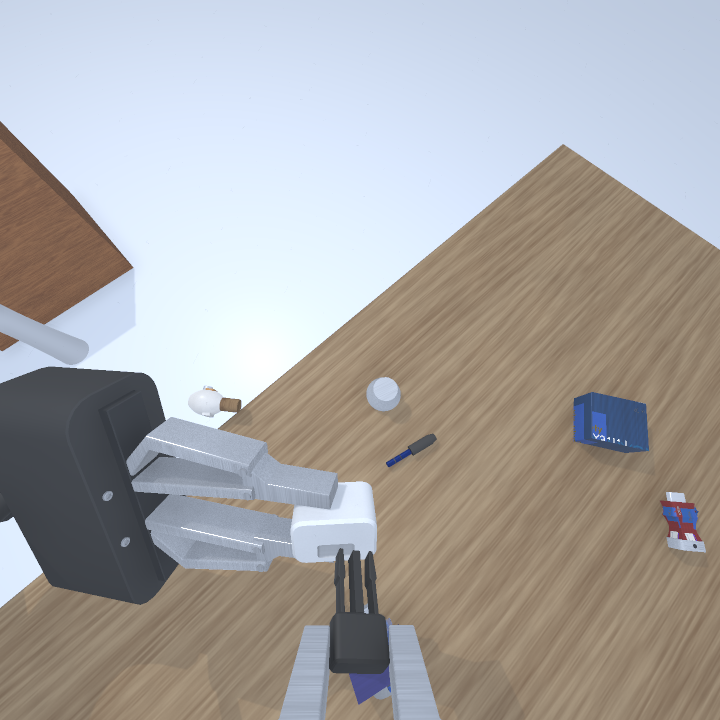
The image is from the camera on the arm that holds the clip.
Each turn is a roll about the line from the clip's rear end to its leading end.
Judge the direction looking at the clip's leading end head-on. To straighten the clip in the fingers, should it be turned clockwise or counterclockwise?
clockwise
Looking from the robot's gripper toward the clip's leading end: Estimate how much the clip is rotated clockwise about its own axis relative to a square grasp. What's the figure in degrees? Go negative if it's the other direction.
16
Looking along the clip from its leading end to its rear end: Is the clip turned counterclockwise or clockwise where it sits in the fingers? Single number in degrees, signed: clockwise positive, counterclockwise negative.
-16
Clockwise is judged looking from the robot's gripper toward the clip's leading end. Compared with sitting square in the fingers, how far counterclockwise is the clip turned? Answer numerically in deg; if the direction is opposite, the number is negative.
-16
